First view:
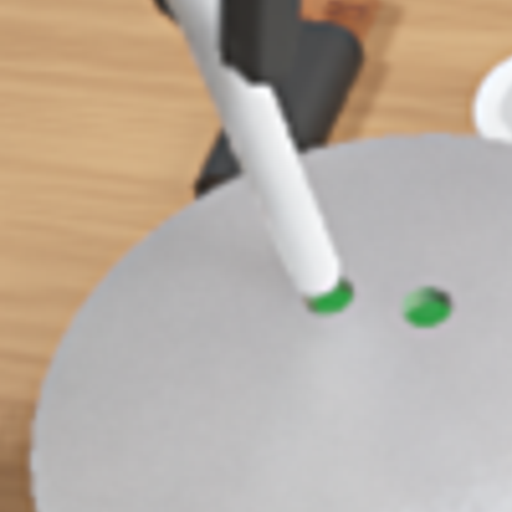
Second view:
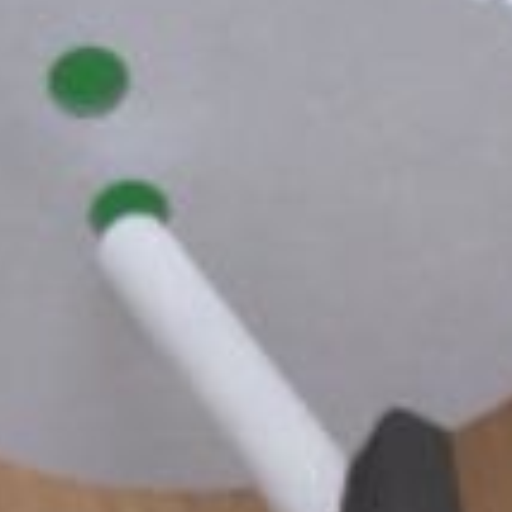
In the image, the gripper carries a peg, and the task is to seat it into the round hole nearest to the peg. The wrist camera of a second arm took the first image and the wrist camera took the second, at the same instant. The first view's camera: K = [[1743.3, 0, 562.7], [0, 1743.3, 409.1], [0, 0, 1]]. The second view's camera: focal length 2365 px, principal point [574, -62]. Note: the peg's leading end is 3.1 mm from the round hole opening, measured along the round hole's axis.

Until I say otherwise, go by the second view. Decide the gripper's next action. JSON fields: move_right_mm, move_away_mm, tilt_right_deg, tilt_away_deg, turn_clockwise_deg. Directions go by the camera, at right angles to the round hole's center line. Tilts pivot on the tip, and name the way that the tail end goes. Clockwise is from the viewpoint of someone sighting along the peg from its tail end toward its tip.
{"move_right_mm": 0.2, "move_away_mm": -1.2, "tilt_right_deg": -12, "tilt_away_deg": 3, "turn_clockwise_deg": 0}

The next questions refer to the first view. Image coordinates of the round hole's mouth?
[328, 295]

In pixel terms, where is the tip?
[315, 275]

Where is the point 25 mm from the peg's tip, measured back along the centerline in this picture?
[269, 163]

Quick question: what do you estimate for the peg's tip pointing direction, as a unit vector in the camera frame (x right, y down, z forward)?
[0.07, 0.41, 0.91]

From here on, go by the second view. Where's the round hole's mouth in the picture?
[129, 214]

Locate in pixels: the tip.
[132, 246]

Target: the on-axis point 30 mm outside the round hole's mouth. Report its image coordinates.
[166, 413]

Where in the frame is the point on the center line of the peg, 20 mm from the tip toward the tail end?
[210, 352]

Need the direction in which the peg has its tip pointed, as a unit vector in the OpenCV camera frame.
[-0.44, -0.28, 0.85]

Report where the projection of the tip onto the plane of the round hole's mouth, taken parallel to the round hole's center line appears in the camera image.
[128, 228]

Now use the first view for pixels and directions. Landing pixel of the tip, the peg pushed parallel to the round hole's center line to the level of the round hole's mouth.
[320, 291]

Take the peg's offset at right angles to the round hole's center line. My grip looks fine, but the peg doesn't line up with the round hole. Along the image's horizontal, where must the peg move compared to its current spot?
To the right of it.

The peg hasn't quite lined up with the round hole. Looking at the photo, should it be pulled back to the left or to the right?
It should be pulled back to the right.
